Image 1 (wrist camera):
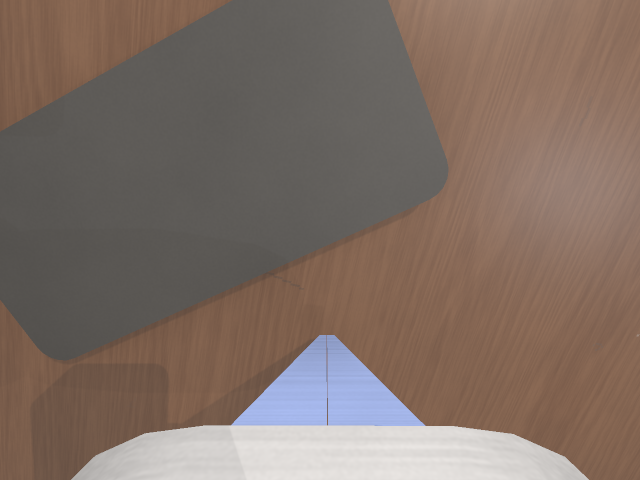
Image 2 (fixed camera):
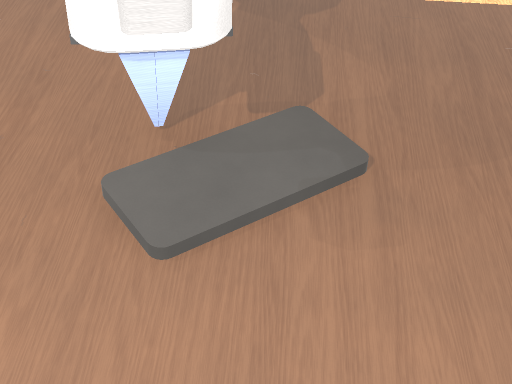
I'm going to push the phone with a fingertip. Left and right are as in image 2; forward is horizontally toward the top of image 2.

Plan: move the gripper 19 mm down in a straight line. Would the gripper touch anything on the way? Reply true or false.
true
